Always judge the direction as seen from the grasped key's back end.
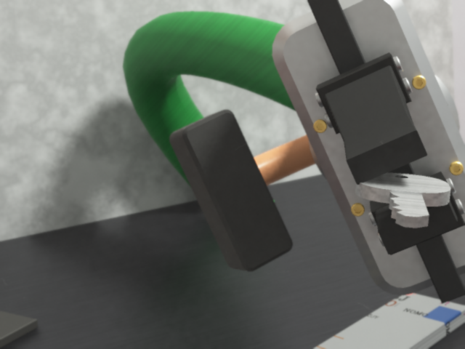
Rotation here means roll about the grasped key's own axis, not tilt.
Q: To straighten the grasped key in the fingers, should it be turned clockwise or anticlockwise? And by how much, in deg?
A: Clockwise, 29°
